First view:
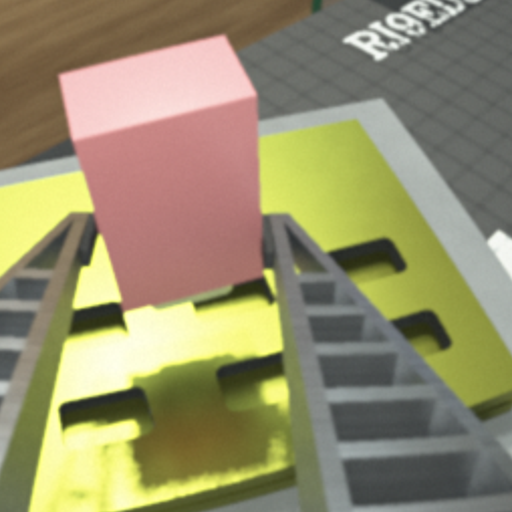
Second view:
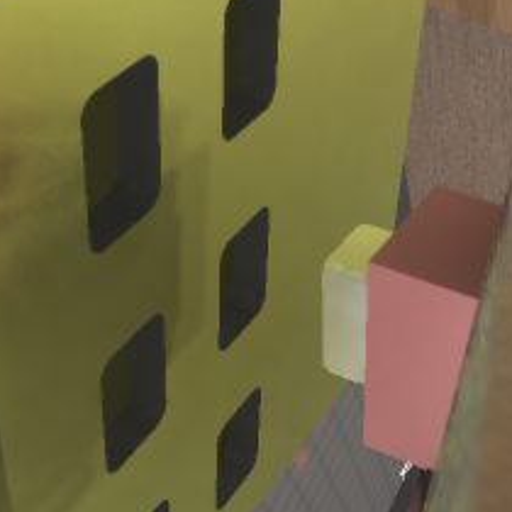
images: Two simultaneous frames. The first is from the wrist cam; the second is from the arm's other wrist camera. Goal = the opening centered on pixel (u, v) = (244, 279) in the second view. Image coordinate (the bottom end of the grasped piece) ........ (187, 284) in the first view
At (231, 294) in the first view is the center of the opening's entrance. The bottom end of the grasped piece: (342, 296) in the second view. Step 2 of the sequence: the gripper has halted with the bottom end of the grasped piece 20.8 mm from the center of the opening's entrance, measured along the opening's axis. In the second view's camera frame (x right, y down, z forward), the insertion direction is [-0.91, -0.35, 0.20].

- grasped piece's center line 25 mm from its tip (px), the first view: (175, 215)
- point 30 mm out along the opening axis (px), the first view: (233, 218)
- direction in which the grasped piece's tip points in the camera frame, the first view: [0.10, 0.71, 0.70]
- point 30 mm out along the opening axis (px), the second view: (419, 352)
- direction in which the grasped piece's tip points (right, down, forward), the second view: [-0.91, -0.30, 0.28]
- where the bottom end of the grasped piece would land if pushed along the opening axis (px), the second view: (210, 242)
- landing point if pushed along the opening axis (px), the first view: (189, 334)
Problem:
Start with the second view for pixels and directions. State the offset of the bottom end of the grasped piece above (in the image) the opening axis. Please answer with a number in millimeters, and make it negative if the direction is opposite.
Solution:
3
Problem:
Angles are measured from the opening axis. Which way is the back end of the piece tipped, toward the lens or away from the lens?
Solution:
Toward the lens
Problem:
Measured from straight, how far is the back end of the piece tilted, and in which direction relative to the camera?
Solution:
4°, toward the camera
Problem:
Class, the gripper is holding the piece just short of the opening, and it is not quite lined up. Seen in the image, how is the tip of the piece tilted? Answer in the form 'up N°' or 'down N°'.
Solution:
down 2°
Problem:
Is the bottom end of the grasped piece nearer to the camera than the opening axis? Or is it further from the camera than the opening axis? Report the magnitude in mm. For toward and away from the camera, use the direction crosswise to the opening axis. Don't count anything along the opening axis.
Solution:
17 mm nearer
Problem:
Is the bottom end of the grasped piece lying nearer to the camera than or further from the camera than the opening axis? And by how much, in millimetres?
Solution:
17 mm nearer
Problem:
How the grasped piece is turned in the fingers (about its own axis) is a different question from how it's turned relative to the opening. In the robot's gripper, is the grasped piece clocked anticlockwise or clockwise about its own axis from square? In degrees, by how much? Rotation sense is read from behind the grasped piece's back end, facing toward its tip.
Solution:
16° anticlockwise
